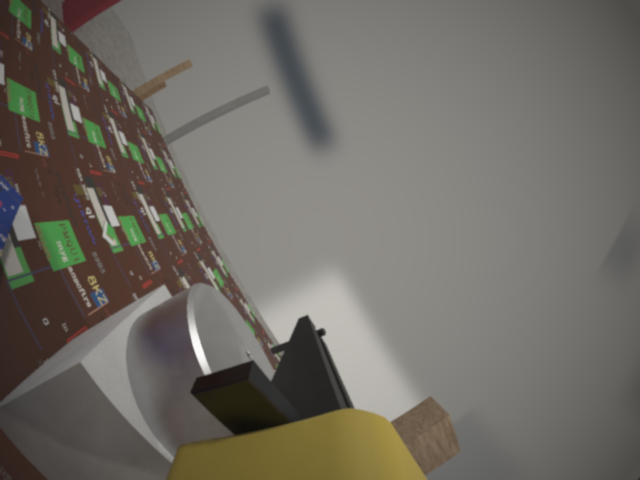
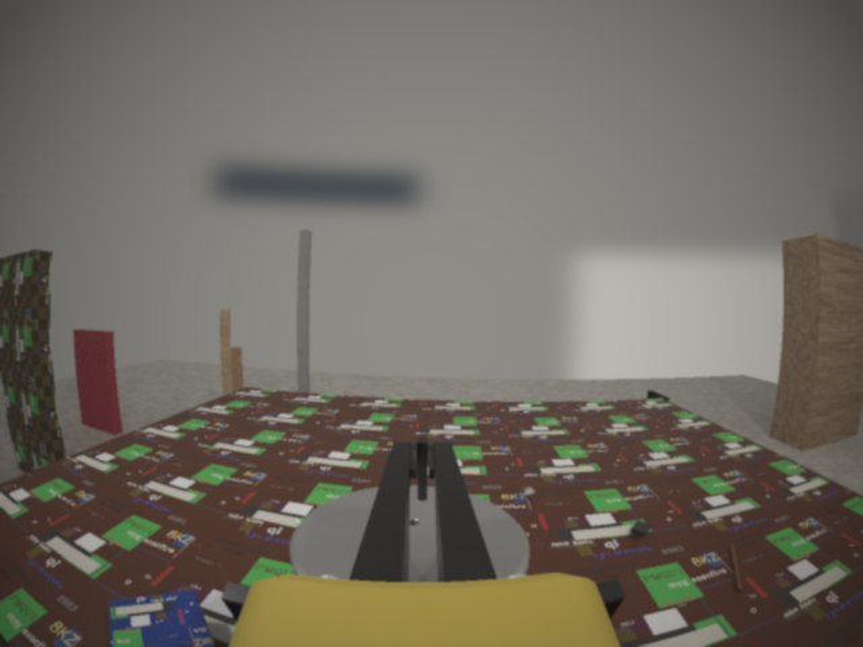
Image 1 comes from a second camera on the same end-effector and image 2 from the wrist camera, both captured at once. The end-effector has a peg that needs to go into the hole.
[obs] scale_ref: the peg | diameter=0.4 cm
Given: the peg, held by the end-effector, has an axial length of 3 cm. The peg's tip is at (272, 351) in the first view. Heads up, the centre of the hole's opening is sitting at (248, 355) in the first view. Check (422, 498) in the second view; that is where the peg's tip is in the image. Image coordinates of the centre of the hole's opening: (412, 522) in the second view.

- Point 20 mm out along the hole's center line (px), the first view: (282, 338)
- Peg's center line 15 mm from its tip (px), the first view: (297, 341)
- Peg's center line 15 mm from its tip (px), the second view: (422, 470)
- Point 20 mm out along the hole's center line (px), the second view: (412, 479)
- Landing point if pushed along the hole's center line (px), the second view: (422, 522)
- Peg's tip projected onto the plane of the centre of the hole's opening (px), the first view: (252, 360)
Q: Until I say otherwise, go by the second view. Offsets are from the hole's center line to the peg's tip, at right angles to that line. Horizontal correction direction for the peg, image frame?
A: left
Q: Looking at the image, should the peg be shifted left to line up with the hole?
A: Yes
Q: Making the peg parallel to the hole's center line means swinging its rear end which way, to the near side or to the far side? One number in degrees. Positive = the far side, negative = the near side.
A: 15
